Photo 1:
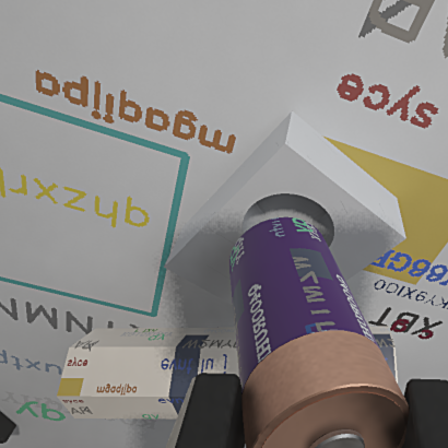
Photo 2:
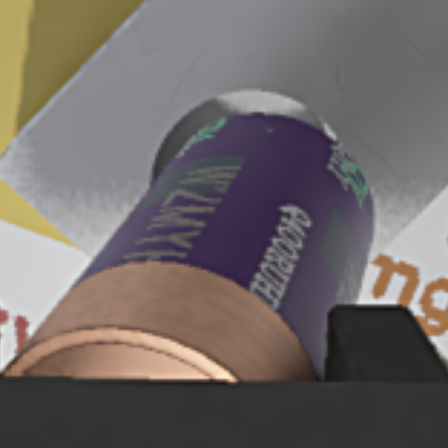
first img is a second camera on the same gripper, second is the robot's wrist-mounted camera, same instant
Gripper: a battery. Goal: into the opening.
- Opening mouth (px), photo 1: [288, 231]
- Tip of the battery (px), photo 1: [279, 259]
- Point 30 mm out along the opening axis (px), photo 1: [276, 319]
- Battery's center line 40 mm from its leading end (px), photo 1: [317, 391]
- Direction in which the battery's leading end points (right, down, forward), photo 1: [-0.26, -0.41, 0.88]
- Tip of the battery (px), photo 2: [267, 213]
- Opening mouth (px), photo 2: [250, 189]
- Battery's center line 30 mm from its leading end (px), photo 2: [202, 342]
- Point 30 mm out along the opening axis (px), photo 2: [270, 262]
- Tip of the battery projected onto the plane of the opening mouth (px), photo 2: [260, 189]
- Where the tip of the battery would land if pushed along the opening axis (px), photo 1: [284, 231]

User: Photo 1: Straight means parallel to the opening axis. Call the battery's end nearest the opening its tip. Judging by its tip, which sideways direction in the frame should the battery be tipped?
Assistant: Right

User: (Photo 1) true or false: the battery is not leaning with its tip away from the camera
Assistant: false

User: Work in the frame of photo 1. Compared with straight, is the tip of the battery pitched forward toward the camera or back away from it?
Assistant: The tip is pitched back away from the camera.

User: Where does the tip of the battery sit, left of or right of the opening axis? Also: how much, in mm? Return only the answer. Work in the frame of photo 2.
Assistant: Right, 1.3 mm

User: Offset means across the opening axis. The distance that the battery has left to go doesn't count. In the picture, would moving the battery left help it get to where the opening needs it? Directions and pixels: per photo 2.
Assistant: Yes
